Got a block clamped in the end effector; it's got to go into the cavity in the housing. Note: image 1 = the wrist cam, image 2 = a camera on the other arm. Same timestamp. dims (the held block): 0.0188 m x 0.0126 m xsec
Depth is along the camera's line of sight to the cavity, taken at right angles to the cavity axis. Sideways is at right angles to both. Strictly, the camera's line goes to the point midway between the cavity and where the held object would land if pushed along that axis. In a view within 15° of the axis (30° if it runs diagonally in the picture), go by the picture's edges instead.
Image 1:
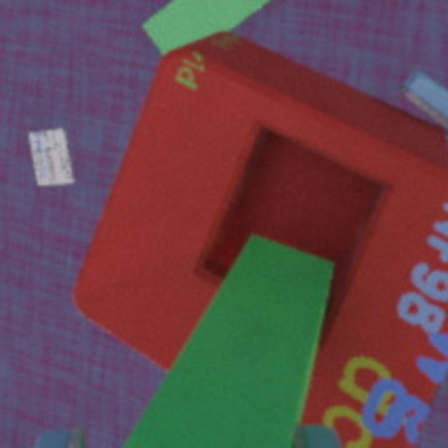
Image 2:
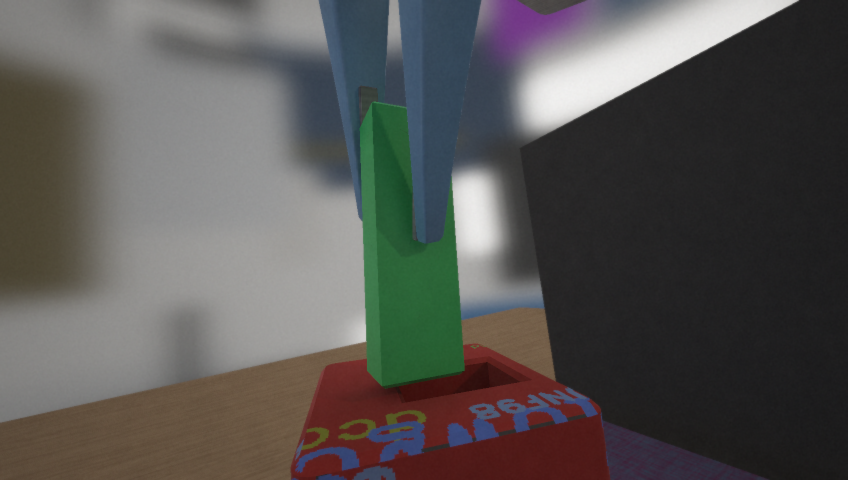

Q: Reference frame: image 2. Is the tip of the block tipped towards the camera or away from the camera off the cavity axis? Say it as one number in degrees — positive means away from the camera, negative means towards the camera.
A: -1
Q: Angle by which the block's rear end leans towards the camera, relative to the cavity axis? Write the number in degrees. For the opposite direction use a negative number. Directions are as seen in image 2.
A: -1
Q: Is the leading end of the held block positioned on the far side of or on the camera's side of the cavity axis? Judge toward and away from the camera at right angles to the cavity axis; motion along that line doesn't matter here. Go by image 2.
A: Camera's side
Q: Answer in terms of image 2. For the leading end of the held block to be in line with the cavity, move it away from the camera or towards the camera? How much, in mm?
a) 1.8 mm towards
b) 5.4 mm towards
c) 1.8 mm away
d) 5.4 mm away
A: d
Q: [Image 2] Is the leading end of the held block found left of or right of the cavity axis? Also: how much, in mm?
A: 9.0 mm left
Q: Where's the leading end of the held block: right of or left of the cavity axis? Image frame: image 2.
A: Left
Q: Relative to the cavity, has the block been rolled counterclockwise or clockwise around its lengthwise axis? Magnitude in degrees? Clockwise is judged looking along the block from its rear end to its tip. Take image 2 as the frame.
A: 10° counterclockwise
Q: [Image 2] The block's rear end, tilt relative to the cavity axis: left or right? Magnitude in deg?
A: 2° right
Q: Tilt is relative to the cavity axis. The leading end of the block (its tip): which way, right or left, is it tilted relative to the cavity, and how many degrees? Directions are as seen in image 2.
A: Left, 2°
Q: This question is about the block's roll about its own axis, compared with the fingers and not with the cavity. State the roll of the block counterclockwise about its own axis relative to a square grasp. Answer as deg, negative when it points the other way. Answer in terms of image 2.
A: -14
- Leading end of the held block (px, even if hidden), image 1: [280, 305]
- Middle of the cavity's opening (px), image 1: [288, 231]
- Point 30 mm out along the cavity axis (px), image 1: [245, 328]
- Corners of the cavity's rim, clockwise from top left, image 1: [259, 126], [383, 188], [317, 340], [201, 270]
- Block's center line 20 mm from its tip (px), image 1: [254, 375]
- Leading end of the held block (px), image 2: [414, 374]
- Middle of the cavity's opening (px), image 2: [453, 375]
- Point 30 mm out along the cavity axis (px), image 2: [442, 252]
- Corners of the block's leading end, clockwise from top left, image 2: [371, 375], [438, 363], [459, 374], [385, 388]
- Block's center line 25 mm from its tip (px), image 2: [409, 264]
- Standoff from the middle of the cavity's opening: 2.5 mm
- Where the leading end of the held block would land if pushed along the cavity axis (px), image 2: [415, 386]
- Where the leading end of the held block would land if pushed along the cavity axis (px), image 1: [283, 297]
